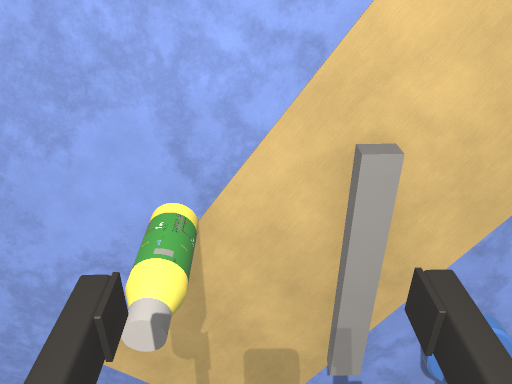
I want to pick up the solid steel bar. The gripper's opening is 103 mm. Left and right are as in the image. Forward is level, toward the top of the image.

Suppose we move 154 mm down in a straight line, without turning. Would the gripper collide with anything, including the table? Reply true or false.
false
